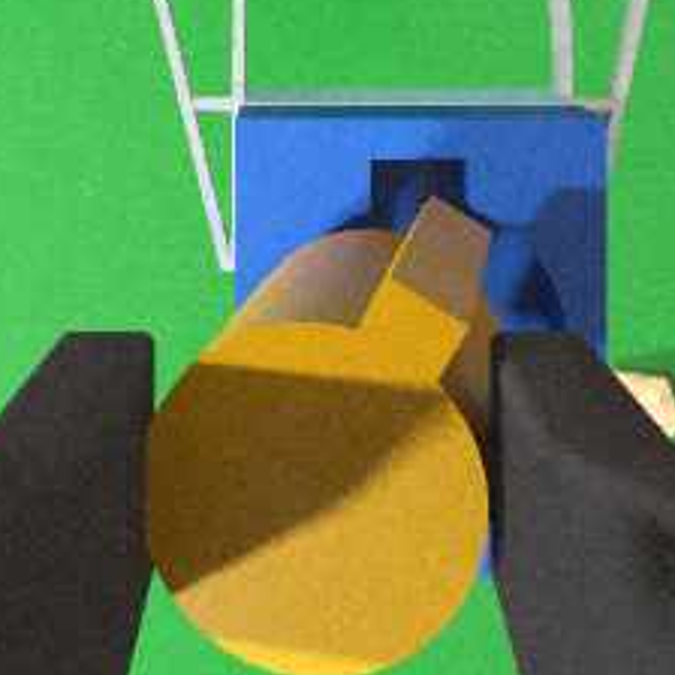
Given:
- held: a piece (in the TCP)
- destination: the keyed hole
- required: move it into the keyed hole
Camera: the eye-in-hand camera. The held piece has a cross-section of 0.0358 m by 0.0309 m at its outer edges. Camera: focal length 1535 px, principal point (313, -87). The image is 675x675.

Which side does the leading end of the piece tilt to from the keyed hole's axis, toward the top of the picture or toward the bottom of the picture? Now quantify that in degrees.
Up, 1 degree
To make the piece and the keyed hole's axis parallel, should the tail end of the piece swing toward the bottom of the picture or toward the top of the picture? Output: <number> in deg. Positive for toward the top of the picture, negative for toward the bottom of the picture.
1
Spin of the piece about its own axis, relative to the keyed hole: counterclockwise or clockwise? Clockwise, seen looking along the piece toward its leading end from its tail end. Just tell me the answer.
Clockwise
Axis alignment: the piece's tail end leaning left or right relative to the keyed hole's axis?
Left
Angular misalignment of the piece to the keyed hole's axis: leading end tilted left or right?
Right
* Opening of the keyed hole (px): (421, 347)
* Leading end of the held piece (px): (371, 364)
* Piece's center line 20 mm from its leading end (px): (347, 418)
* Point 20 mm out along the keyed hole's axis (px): (437, 395)
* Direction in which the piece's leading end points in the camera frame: [0.16, 0.01, 0.99]
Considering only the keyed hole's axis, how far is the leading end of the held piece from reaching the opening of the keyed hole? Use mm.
Can't tell exactly when looking along the axis: roughly 0 to 14 mm. A side view would settle it.
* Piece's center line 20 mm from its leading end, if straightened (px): (381, 417)
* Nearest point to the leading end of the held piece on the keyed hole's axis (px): (427, 366)
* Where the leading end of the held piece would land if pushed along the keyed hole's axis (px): (368, 345)
